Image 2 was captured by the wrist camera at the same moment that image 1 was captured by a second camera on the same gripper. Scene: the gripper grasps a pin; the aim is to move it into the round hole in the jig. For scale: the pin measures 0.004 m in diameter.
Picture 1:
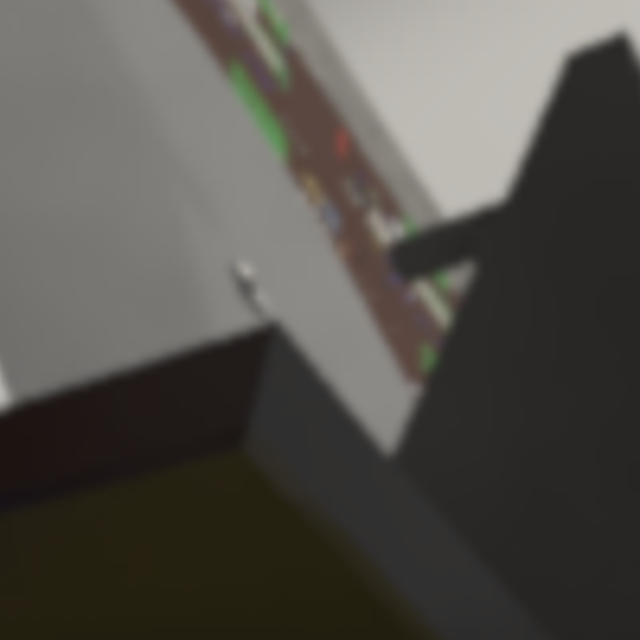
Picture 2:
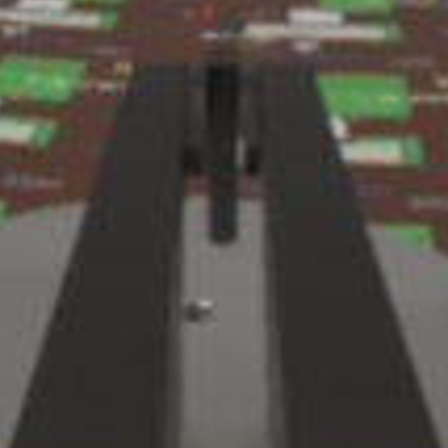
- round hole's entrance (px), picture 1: [249, 290]
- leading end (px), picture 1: [396, 263]
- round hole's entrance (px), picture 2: [192, 311]
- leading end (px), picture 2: [223, 238]
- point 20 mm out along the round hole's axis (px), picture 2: [193, 179]
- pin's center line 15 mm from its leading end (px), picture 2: [222, 150]
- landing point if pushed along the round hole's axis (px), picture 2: [222, 312]
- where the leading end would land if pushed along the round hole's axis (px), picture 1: [274, 324]
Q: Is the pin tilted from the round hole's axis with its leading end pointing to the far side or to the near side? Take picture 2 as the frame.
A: far side
